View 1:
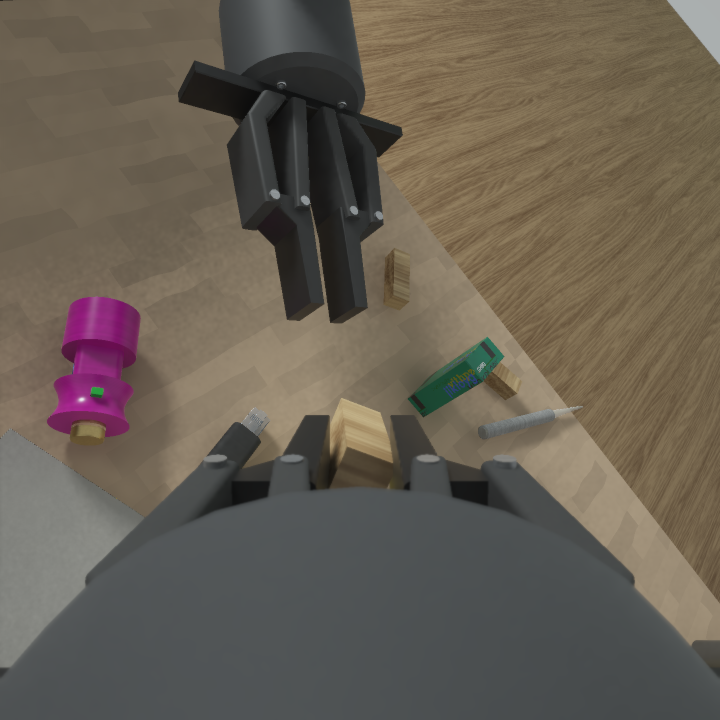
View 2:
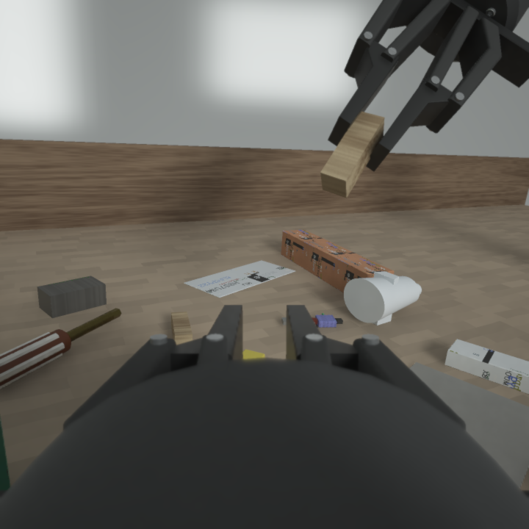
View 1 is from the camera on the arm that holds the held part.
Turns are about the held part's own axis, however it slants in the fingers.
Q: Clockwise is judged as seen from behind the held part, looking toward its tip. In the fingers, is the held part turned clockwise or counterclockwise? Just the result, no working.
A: Clockwise

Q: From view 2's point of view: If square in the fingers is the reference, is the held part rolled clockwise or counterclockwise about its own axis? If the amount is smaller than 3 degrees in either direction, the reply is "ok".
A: Counterclockwise

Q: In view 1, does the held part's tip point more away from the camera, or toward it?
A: Away

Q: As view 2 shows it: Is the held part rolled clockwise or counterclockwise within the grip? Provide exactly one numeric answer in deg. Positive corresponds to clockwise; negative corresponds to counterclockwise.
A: -22.4

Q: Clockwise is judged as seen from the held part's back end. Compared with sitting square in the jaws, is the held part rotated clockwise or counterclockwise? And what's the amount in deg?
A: 22.4 degrees clockwise
